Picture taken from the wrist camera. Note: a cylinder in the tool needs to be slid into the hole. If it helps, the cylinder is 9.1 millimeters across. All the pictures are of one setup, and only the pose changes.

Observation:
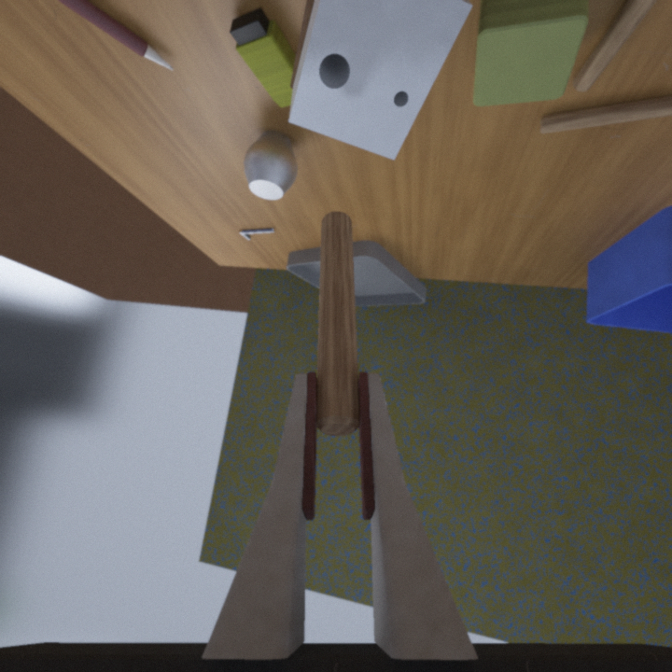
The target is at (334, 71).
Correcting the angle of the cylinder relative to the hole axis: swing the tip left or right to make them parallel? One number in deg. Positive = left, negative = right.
0
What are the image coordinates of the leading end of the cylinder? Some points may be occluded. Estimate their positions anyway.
(336, 221)
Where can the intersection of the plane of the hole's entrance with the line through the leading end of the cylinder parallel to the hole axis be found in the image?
(334, 127)

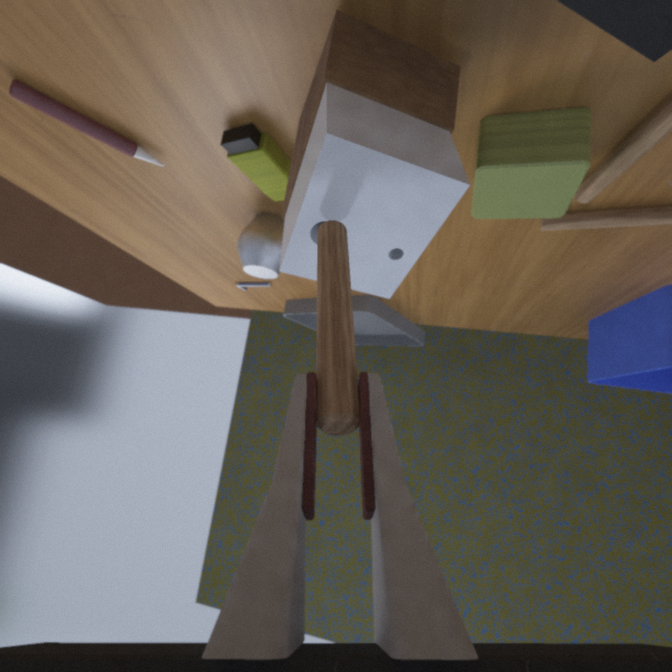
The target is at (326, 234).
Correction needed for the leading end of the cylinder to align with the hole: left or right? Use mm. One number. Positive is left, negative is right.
+1.9
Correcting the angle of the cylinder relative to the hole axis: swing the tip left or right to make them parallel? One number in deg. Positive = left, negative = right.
-1
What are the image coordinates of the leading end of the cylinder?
(332, 230)
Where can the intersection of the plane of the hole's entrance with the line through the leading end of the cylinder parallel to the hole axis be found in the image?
(331, 215)

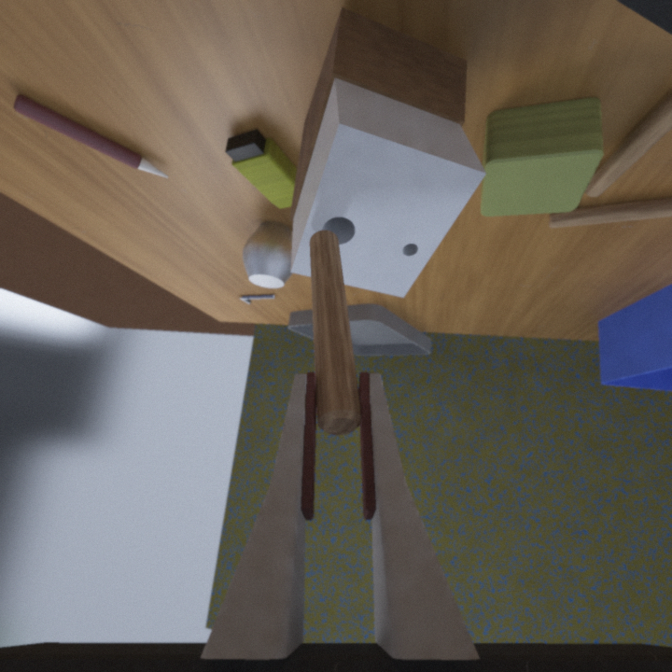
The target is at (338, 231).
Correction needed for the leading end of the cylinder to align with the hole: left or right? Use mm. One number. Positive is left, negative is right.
-4.9
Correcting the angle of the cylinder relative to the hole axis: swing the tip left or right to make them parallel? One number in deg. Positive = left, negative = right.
-2
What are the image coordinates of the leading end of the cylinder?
(323, 240)
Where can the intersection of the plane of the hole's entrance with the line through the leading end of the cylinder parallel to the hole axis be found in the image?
(323, 229)
